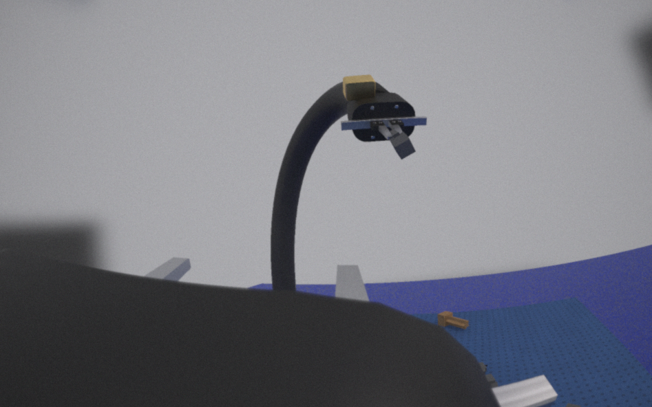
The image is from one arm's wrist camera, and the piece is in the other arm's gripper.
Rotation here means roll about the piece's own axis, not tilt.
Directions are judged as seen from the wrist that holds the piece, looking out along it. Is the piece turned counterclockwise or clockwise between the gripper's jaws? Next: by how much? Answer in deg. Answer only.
28° clockwise

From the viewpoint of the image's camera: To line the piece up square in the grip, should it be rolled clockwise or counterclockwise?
clockwise
